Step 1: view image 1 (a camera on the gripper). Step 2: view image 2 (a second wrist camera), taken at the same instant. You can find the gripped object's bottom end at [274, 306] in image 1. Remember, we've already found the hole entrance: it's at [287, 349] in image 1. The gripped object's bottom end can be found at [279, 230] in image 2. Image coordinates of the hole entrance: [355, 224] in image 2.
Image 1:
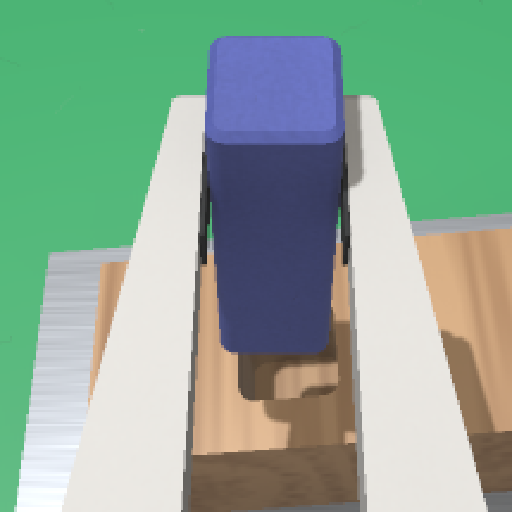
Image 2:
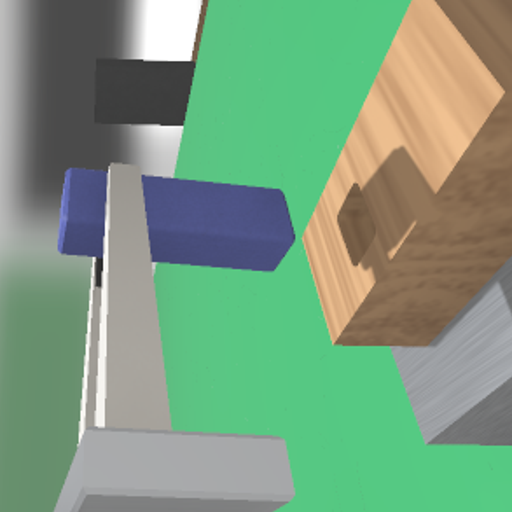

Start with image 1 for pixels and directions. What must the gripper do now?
Tilt the gripped object's back end 6° left, pivoting on its tip. Move the gripped object 2 mm away from the camera. Then guide it straight in.
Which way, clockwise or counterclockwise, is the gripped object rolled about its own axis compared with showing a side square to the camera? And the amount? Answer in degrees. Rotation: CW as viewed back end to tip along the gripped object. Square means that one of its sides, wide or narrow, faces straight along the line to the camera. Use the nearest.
0°
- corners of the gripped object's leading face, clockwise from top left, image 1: [230, 264], [319, 264], [321, 350], [227, 350]
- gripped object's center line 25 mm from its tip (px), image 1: [274, 216]
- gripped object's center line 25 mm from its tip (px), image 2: [180, 221]
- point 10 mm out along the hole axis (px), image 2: [315, 223]
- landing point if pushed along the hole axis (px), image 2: [358, 232]
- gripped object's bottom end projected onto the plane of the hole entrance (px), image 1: [288, 364]
